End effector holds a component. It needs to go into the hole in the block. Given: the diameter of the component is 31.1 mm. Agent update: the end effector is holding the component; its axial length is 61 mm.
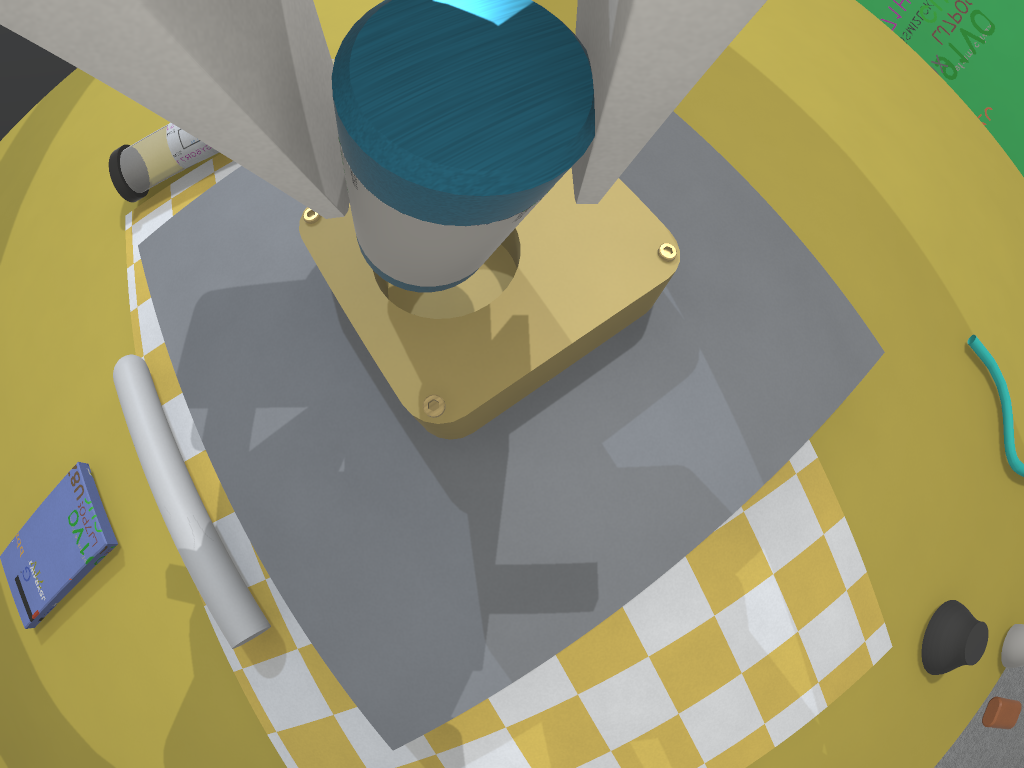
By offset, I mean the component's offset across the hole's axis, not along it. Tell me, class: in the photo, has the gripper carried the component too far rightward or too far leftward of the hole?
It has carried it too far leftward.
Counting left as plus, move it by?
-3 mm
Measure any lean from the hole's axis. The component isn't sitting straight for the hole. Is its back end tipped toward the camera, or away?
Toward
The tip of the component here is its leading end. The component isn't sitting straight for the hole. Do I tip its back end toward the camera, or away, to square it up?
Away
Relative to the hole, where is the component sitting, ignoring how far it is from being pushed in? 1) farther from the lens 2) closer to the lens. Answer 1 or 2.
1
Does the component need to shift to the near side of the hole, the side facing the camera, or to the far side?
near
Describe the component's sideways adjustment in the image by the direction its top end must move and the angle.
Left, 10°
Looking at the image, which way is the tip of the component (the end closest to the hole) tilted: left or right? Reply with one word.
left
